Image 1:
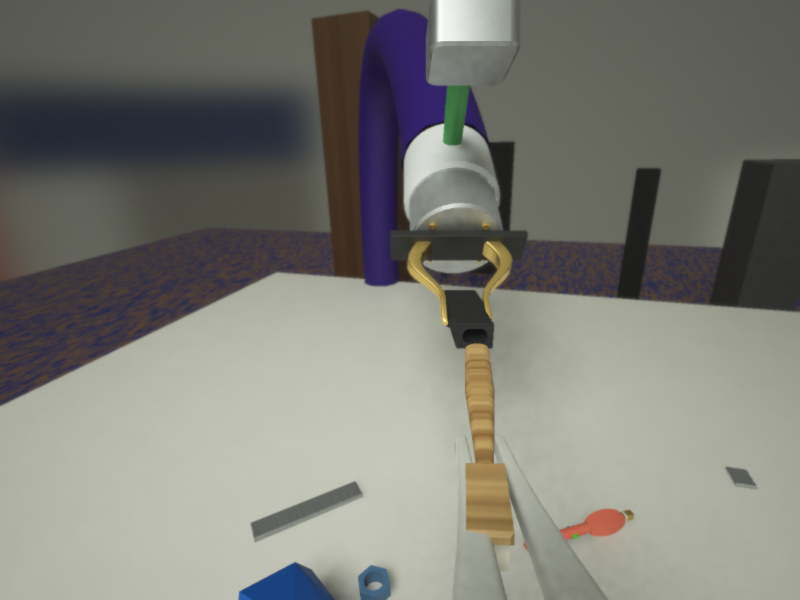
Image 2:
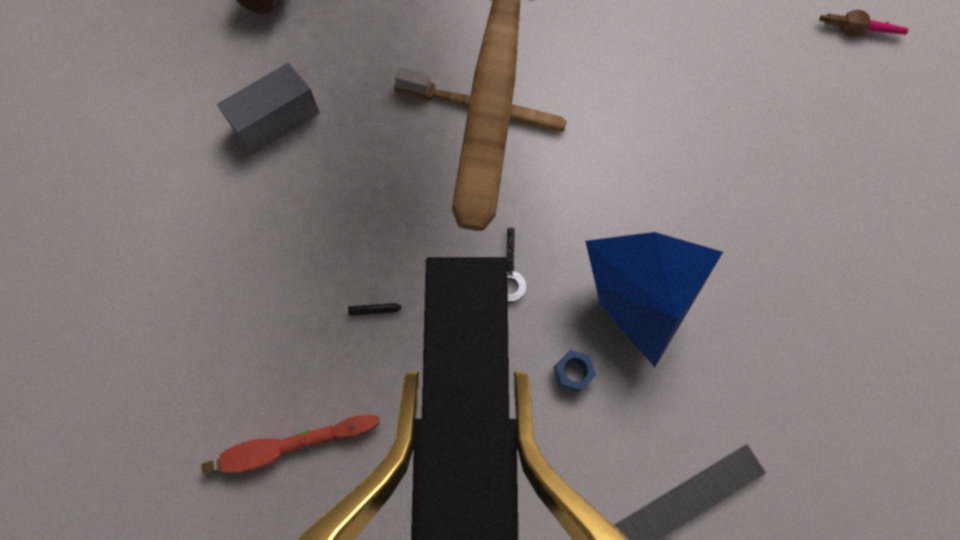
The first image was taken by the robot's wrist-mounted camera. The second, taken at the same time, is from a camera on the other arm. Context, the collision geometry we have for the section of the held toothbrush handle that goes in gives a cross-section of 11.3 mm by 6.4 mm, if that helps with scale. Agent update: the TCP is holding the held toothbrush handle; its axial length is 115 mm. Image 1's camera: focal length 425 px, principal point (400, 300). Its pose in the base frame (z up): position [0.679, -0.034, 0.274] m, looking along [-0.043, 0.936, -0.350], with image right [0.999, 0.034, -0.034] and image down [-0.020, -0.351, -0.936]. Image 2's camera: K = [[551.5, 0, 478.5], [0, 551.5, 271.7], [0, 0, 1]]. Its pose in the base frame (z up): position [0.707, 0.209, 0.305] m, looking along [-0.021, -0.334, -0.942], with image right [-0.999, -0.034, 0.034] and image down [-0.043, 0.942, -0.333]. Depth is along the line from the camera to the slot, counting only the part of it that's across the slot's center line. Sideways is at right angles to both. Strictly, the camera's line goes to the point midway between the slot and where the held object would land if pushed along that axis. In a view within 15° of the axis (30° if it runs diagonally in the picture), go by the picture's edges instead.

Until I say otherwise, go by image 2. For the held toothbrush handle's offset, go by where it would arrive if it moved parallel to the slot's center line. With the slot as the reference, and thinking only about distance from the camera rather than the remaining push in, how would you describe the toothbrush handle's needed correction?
Closer to the camera

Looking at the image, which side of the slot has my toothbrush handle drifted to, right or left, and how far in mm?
Right, 1.0 mm

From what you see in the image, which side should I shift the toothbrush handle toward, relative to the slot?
The left

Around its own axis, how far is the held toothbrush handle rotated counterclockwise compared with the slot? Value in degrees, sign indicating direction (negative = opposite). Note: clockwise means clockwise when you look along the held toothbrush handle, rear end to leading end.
5

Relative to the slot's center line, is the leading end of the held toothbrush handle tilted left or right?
Left

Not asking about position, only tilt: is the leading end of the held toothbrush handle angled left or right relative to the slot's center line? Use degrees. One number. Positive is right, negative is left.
-8
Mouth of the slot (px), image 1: (475, 336)
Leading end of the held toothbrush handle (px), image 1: (476, 347)
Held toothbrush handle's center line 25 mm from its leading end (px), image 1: (478, 369)
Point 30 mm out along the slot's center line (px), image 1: (486, 360)
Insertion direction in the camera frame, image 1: [0.00, -0.28, 0.96]
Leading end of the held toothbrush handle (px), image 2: (471, 227)
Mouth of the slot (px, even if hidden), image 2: (467, 264)
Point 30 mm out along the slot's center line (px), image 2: (467, 151)
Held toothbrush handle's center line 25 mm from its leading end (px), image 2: (485, 138)
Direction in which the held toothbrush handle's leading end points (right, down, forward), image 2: [-0.14, 0.95, -0.27]
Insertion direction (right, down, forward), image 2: [0.00, 0.97, -0.26]
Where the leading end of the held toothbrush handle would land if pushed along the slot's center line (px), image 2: (471, 266)
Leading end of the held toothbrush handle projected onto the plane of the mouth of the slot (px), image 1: (473, 339)
